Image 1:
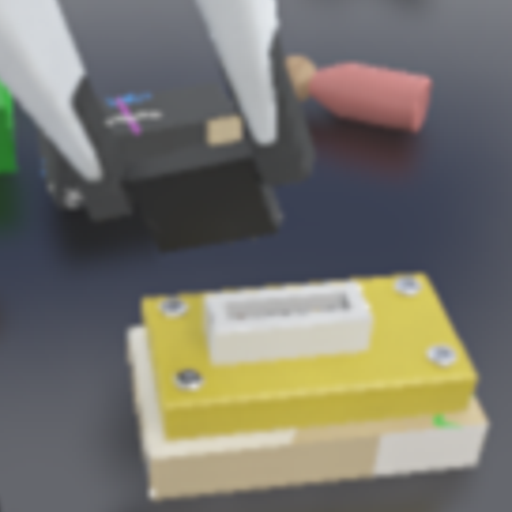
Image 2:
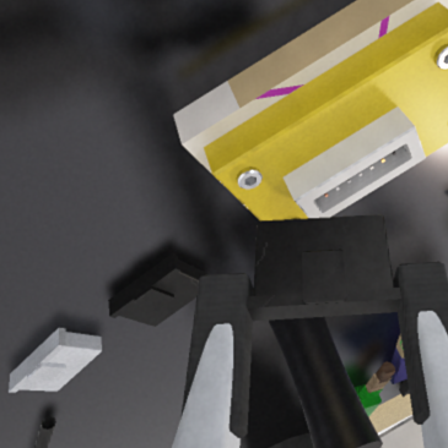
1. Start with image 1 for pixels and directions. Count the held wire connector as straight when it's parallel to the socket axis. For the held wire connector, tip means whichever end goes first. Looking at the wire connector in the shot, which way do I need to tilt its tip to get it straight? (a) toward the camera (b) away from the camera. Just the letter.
a
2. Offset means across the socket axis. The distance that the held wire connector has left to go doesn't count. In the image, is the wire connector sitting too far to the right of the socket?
No
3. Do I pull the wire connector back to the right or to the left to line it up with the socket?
right
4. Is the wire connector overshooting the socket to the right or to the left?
left
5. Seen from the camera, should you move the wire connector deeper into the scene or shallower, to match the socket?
Shallower
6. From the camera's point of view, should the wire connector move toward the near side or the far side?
Toward the near side.
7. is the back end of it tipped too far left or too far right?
left
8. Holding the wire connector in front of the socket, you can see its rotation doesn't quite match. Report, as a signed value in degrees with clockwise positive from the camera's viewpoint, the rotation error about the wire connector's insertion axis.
+21 degrees
